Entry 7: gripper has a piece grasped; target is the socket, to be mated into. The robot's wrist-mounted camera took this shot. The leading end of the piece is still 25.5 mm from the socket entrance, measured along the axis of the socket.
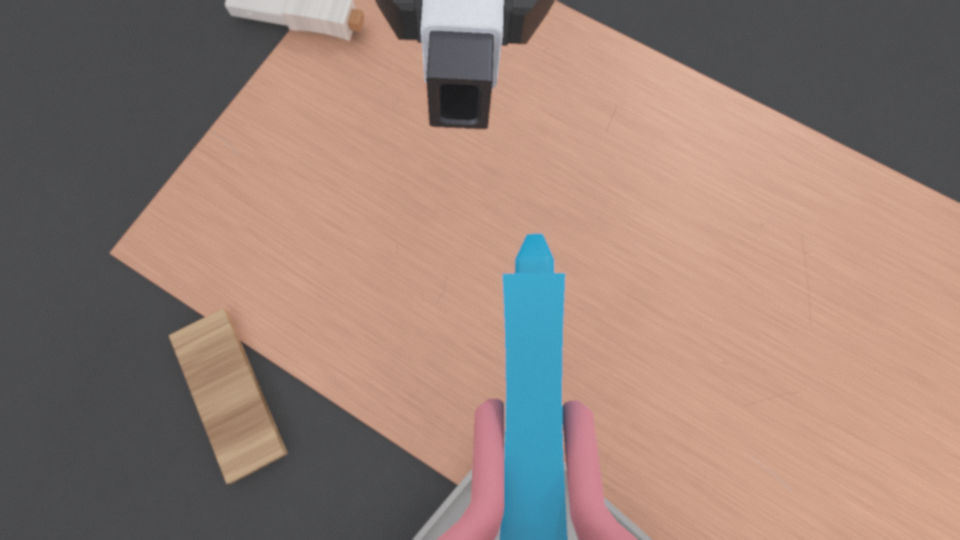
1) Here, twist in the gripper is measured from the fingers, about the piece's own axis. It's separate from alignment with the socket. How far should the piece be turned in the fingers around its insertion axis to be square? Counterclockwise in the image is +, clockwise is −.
-6°
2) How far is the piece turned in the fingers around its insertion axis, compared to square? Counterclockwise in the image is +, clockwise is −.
6°
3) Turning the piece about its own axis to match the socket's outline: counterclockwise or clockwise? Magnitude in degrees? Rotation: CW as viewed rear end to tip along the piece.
9° clockwise
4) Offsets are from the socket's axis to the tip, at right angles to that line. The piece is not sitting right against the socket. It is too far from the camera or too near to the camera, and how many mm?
Too far from the camera, by 2.4 mm.
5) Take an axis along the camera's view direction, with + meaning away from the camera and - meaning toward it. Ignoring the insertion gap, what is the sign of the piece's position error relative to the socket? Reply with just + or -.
+
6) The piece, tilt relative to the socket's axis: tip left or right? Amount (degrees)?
0°
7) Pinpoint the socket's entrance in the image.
(459, 105)
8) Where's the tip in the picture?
(535, 239)
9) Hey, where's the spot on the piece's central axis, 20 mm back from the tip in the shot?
(535, 349)
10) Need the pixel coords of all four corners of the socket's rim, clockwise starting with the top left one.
(439, 85), (479, 87), (477, 123), (440, 121)
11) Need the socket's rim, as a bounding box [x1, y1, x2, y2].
[439, 85, 479, 123]
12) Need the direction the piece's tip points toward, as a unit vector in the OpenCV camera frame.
[0.03, -0.95, 0.31]
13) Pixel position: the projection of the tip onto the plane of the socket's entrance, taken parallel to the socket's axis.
(535, 113)
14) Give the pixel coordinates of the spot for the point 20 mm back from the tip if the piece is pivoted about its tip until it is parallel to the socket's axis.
(534, 349)
